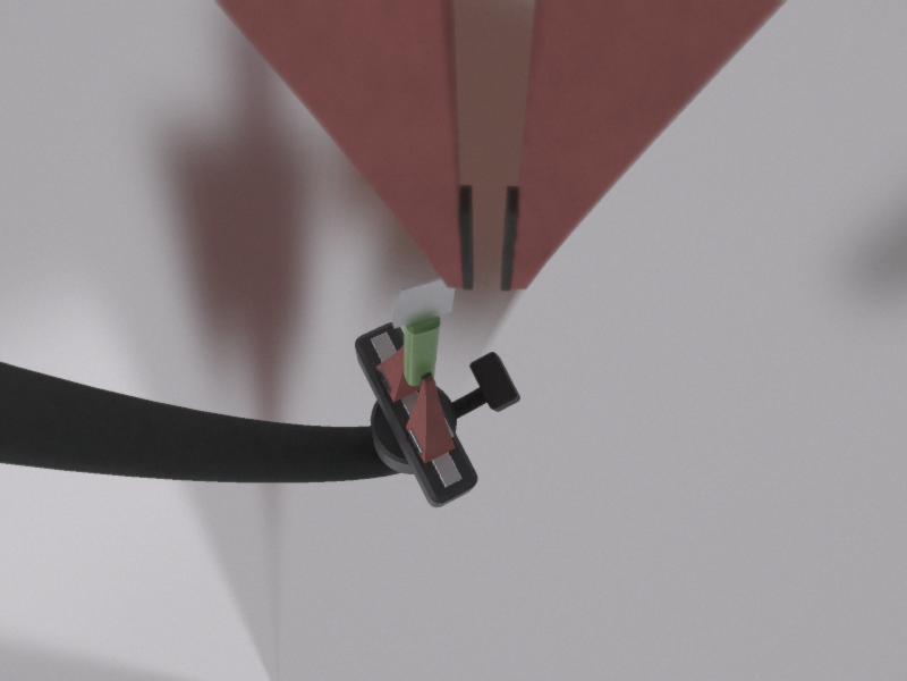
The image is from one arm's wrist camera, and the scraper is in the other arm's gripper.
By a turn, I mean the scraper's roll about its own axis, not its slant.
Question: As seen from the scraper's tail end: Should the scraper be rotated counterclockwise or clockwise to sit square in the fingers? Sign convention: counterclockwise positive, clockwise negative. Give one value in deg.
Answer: -9.0
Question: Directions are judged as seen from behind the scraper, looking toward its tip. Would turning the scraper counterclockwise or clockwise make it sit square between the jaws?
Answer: Clockwise
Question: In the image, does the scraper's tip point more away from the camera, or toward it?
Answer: Toward
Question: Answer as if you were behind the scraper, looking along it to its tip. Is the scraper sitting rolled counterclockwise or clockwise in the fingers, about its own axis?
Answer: Counterclockwise
